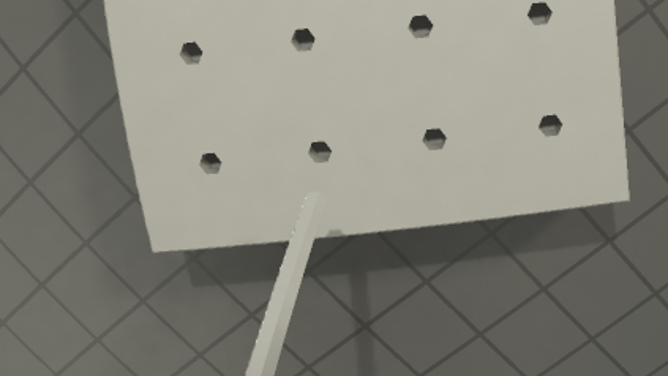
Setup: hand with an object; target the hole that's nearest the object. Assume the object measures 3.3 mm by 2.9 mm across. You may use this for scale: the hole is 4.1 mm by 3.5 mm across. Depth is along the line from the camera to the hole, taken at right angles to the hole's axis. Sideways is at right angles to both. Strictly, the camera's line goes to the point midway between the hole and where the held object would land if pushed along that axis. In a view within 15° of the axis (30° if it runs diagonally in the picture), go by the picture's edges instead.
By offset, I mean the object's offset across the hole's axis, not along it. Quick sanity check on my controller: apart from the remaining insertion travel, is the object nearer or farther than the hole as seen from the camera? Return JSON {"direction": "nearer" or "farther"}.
{"direction": "farther"}
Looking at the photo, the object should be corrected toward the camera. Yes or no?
Yes
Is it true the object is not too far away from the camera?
No
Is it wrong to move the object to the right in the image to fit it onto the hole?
Yes
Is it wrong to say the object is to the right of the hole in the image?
No
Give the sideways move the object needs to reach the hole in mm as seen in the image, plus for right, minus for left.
-2.4 mm
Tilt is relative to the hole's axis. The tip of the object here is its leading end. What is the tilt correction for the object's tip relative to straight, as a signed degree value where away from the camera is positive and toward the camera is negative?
+8.8°
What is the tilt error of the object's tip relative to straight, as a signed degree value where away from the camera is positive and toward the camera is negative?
-8.8°
